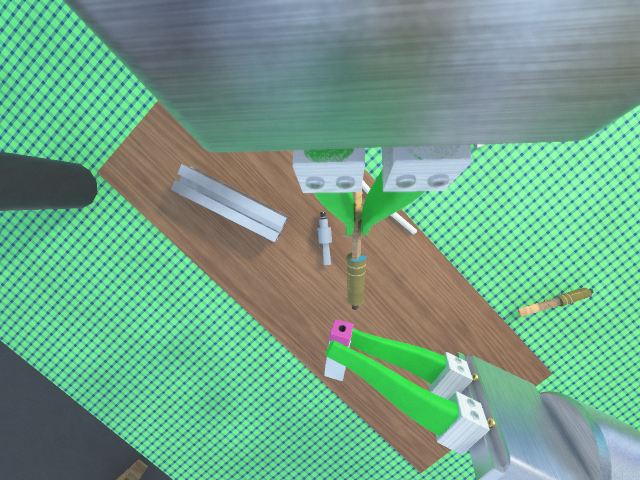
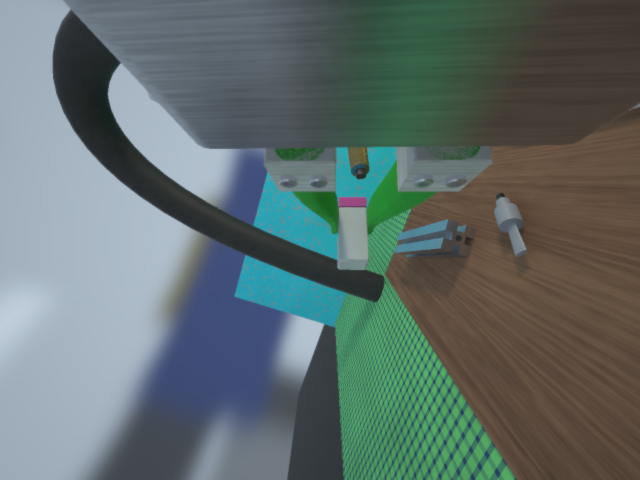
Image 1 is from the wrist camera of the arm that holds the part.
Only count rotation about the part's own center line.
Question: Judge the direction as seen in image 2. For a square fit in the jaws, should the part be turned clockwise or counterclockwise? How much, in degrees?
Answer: clockwise, 18°
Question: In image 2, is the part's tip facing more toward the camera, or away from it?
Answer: toward
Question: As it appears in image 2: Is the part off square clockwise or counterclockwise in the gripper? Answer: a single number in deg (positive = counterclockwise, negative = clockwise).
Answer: 18
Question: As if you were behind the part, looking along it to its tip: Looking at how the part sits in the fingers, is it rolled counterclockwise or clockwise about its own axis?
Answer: clockwise
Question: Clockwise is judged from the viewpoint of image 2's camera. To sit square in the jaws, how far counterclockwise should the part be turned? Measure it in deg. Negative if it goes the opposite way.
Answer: -18
